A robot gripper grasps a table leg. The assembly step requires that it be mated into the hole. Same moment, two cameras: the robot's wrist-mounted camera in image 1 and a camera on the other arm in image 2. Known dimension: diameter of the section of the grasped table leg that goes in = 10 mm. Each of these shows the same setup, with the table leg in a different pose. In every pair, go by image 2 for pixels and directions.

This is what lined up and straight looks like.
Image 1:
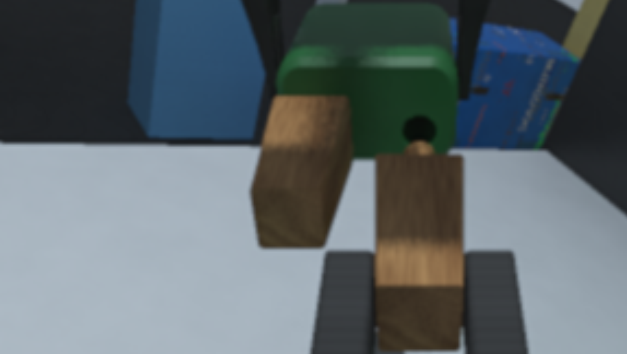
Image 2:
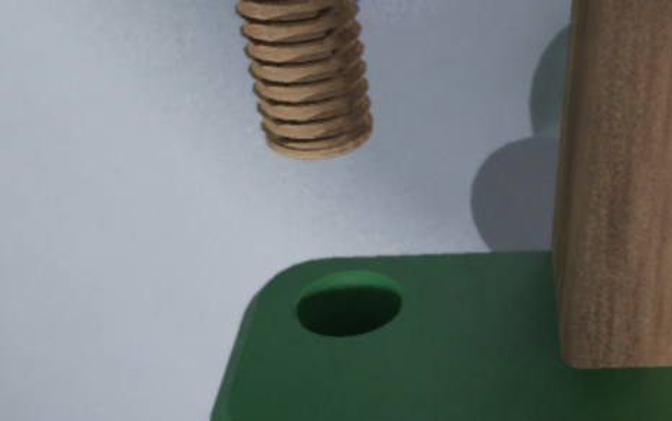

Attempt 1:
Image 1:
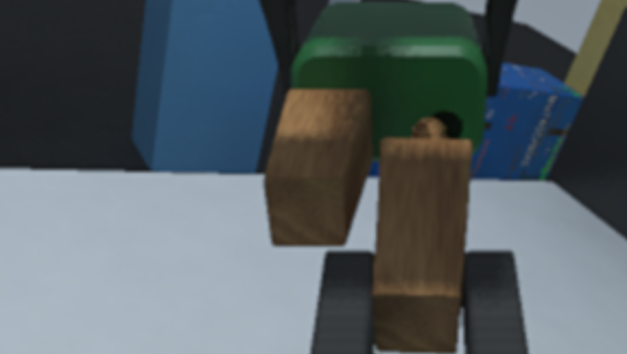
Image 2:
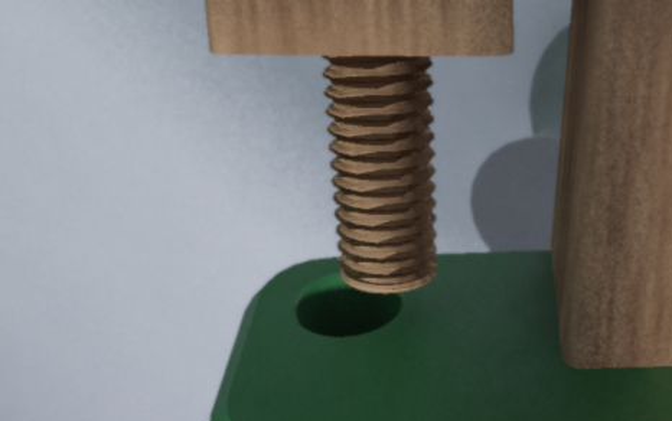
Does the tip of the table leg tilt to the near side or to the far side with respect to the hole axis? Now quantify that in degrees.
near side, 9.5 degrees

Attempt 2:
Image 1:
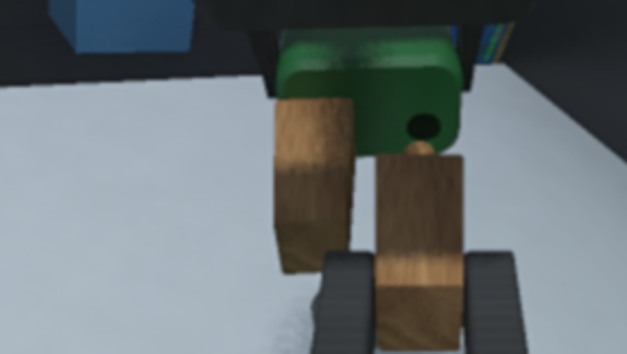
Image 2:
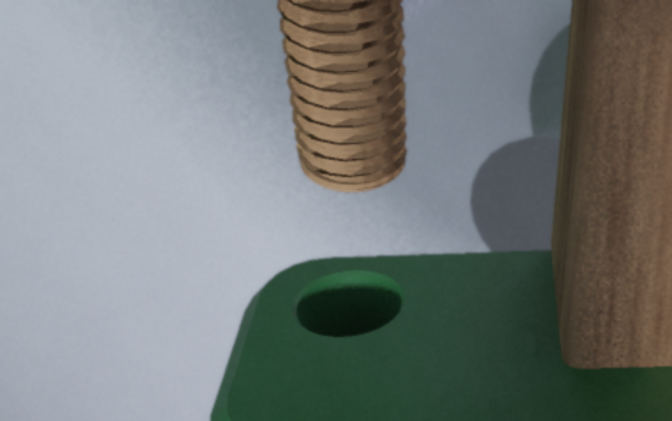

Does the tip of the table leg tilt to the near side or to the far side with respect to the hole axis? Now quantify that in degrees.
far side, 8.8 degrees

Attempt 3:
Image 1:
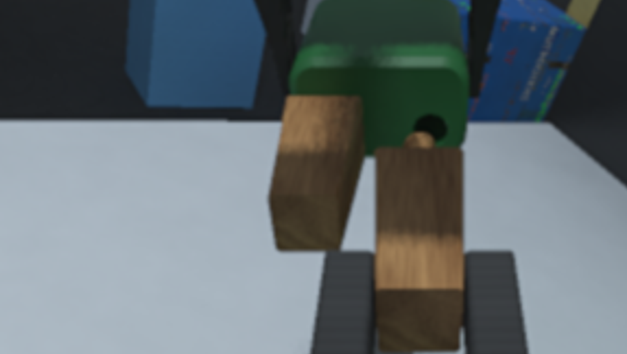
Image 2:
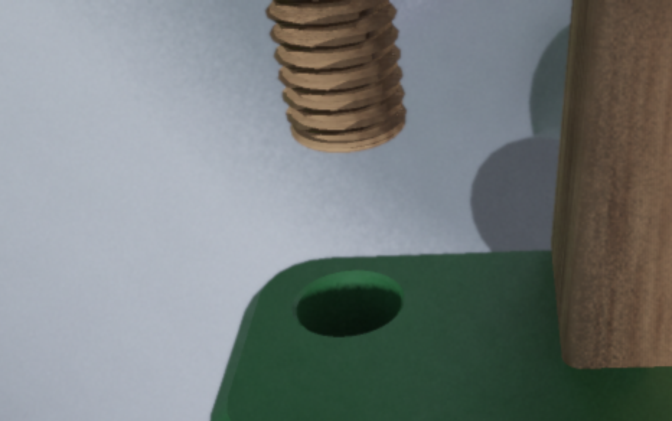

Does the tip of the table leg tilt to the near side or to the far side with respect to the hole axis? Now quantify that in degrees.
0.0 degrees
